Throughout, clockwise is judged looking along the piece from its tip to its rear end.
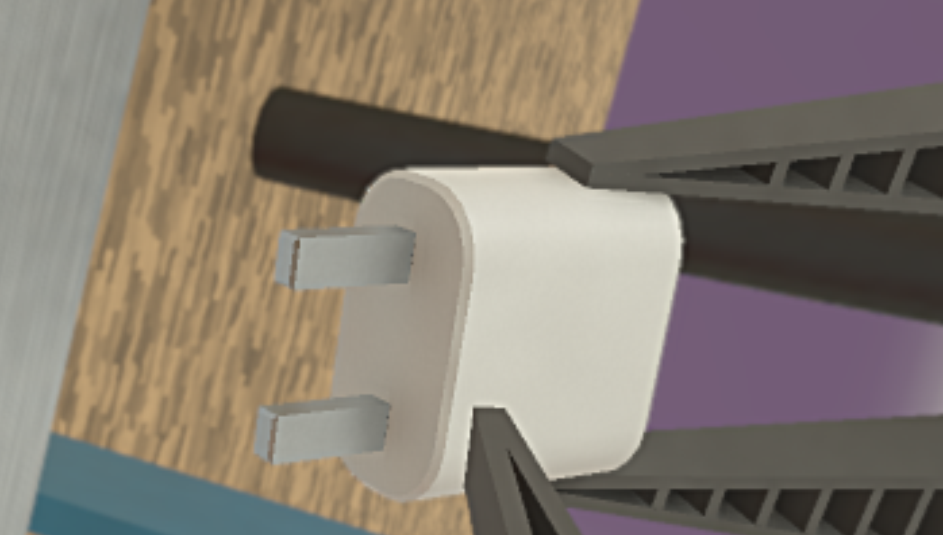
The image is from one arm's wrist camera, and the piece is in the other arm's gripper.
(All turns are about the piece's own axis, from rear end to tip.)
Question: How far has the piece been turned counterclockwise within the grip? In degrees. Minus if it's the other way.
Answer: 9
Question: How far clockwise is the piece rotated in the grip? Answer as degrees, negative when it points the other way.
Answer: -9
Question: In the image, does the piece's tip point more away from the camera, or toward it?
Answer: toward
